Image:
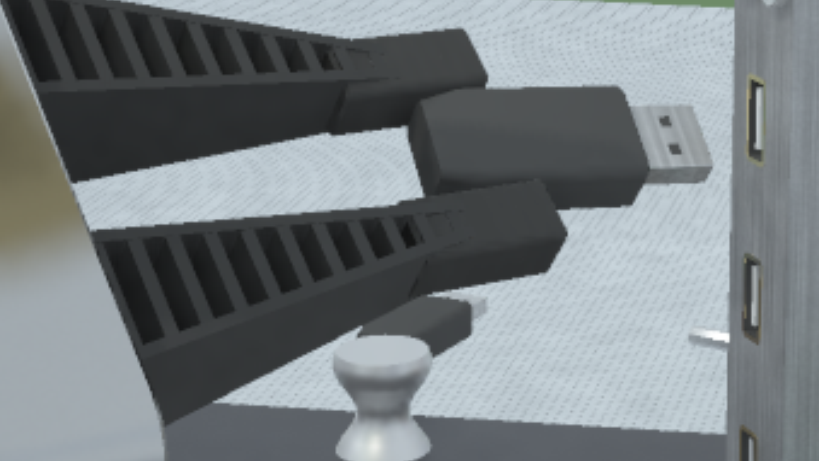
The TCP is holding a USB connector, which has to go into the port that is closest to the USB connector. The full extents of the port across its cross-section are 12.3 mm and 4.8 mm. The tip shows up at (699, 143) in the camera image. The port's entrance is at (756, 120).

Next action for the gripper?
Tilt the USB connector's back end 3.7° down in the image, pivoting on its tip. Turn it 51.6° clockwise, as seen from its back end. Move the USB connector 2.6 mm up in the image and 3.3 mm towards the camera. Then guide it straight in.
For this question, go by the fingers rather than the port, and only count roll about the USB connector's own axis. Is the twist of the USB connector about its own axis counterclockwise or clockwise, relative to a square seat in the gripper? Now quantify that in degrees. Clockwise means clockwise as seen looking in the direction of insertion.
Clockwise, 0.1°
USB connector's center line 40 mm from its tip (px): (449, 151)
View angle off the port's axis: 64.1°
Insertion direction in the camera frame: [0.87, -0.08, 0.49]
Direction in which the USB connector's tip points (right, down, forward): [0.86, -0.01, 0.51]
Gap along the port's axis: 8.4 mm
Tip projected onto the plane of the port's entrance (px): (748, 137)
